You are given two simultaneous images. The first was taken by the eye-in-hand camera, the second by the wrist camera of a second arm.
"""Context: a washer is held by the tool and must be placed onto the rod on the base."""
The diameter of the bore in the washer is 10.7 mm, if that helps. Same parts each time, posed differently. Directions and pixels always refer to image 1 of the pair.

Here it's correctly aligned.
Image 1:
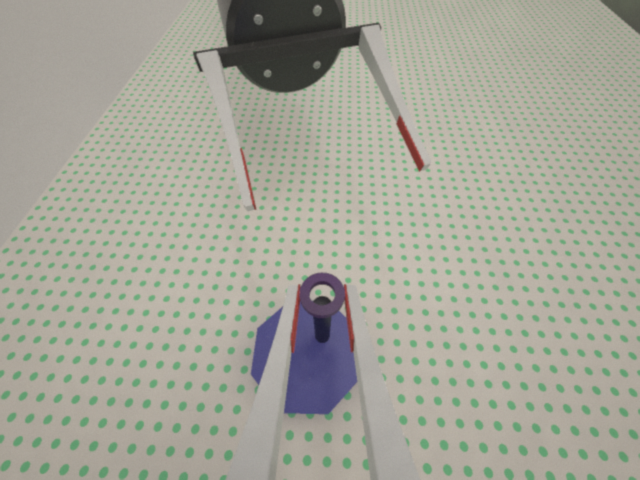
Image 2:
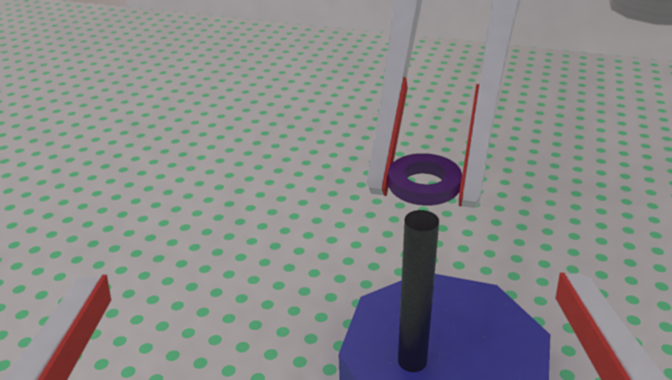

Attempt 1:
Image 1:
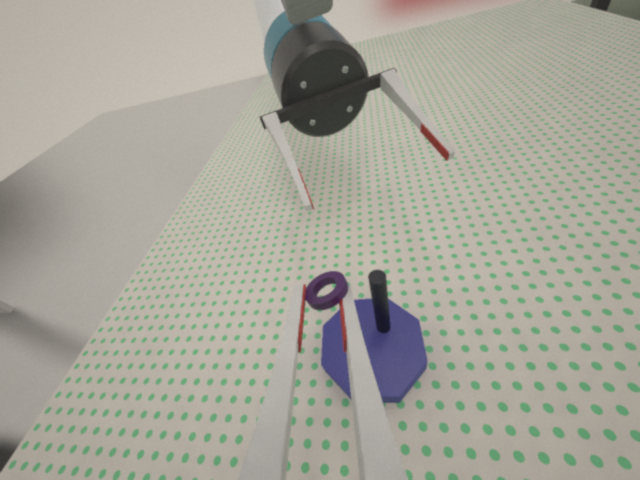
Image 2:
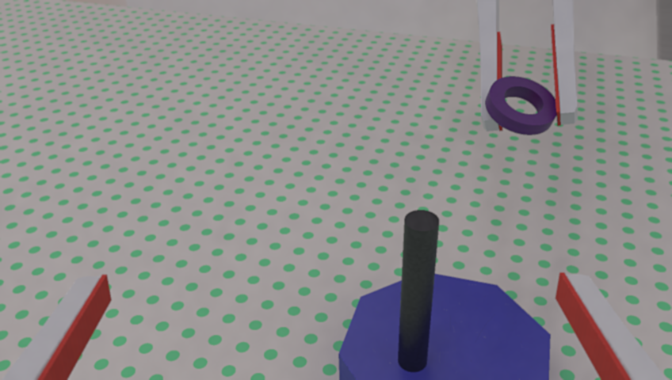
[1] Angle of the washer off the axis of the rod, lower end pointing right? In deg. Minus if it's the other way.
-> 12
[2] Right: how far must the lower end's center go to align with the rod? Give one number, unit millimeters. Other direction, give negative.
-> 24.1
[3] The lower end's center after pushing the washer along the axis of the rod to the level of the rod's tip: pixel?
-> [338, 320]
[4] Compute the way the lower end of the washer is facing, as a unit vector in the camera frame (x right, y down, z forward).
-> [0.42, 0.76, 0.49]

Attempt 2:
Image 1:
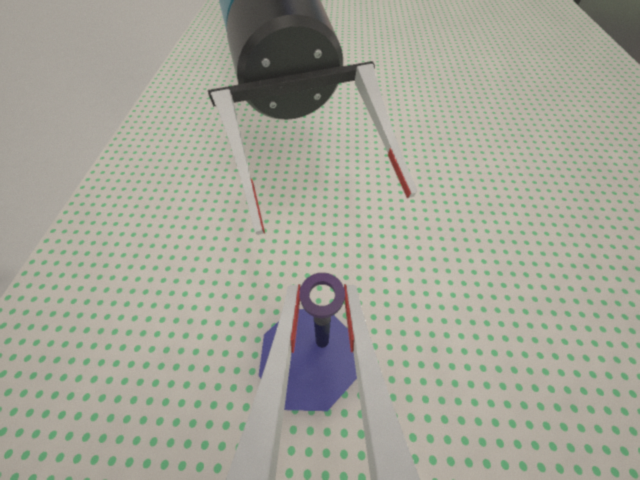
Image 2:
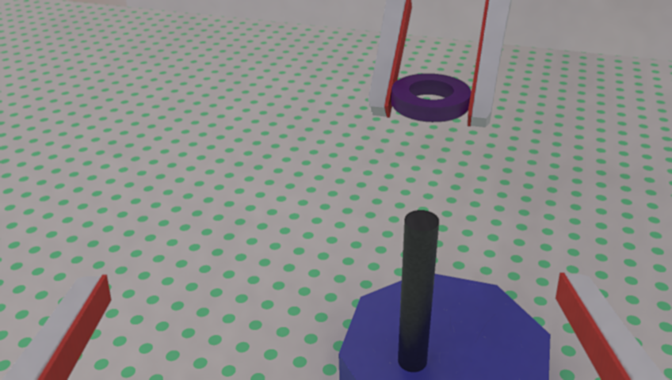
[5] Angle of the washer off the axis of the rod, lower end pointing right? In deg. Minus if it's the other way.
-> 1
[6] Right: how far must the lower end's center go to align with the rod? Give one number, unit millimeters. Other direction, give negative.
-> -0.1
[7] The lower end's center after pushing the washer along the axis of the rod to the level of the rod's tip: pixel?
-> [322, 319]
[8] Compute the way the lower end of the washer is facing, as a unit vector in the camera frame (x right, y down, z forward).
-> [0.01, 0.50, 0.86]

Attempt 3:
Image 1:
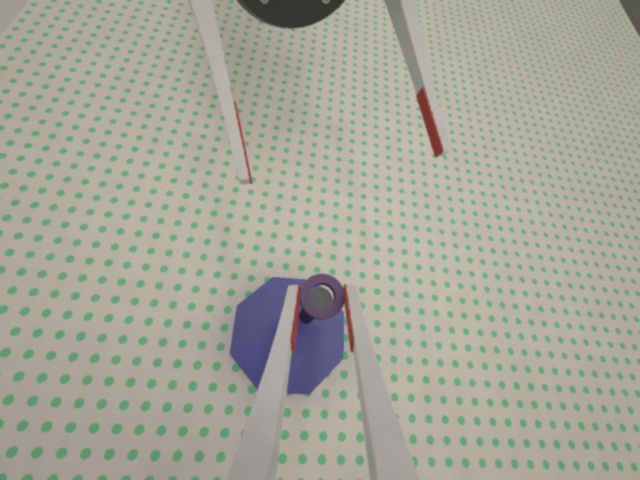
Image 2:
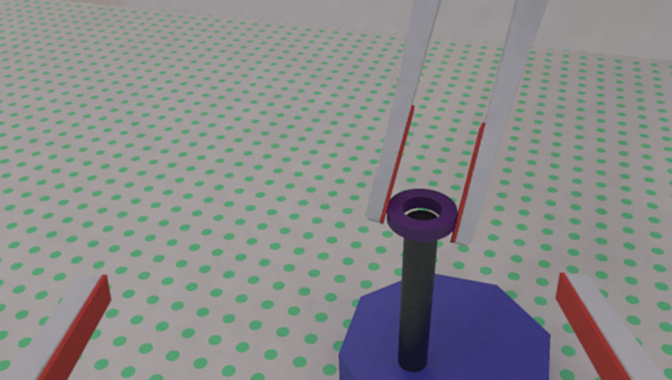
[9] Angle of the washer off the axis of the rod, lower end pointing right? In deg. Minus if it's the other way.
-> 0
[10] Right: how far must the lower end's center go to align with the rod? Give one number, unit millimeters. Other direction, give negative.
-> -0.1
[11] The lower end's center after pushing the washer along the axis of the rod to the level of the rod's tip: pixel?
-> [321, 297]
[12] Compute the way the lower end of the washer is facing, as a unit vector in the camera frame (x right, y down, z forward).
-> [-0.16, 0.36, 0.92]
